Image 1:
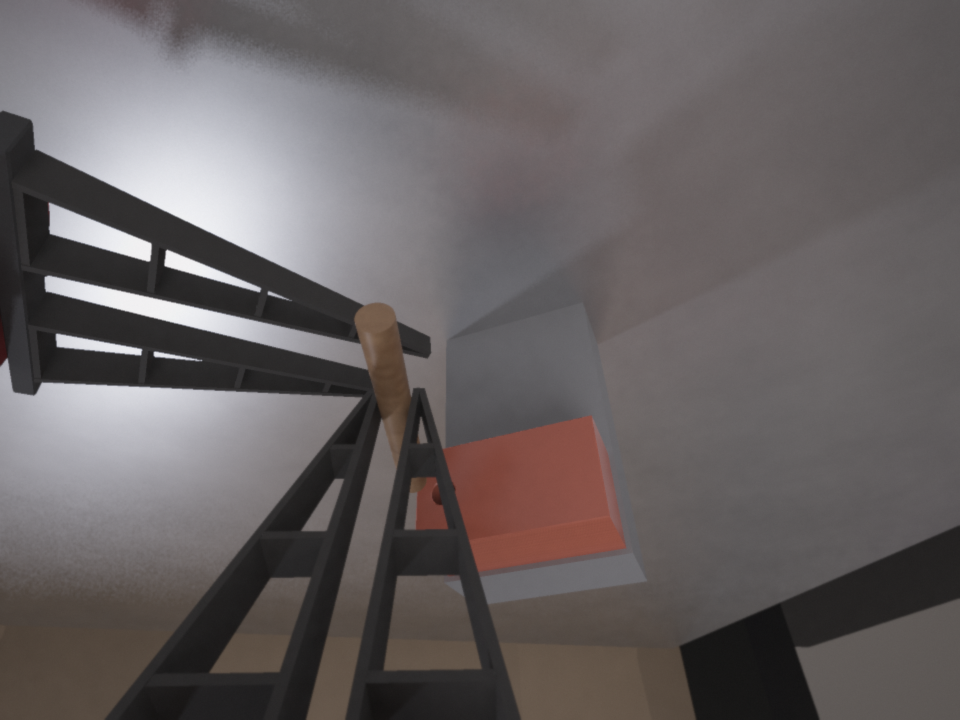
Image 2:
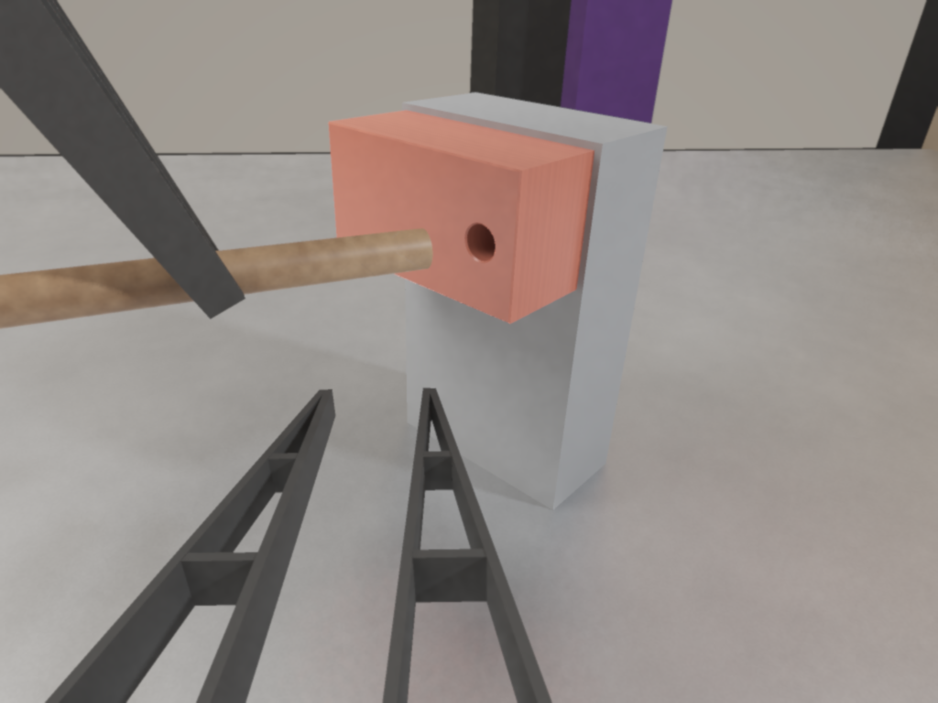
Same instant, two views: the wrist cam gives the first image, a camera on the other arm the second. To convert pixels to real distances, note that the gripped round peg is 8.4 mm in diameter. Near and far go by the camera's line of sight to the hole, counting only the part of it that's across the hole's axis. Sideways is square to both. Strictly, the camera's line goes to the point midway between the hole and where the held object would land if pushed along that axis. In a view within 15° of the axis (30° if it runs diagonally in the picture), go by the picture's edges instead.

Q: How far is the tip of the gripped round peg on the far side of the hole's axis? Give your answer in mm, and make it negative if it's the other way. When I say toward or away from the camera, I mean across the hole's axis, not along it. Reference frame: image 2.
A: -3.2
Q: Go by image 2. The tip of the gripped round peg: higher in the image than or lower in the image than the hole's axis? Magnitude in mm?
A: Higher, 2.9 mm
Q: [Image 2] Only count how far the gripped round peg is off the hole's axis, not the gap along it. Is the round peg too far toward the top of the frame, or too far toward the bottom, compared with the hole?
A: Too far toward the top
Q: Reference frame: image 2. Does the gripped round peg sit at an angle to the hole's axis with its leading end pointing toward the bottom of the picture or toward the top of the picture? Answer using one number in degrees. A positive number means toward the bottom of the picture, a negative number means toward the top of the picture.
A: 11
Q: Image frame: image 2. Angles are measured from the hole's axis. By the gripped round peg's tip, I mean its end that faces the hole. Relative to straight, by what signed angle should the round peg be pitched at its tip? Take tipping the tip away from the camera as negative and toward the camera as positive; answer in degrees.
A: -17°
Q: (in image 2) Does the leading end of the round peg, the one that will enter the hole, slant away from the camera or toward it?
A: toward
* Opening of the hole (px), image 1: (443, 492)
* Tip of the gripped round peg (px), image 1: (413, 480)
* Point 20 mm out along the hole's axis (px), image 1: (417, 466)
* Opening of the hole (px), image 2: (479, 243)
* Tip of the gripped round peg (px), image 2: (424, 248)
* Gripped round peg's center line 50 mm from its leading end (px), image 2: (160, 281)
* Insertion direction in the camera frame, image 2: [0.66, -0.36, 0.66]
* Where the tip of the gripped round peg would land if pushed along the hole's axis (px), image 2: (485, 227)
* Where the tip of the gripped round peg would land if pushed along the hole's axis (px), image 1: (439, 504)
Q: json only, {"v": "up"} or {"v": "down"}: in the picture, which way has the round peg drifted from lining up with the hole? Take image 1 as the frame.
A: {"v": "down"}
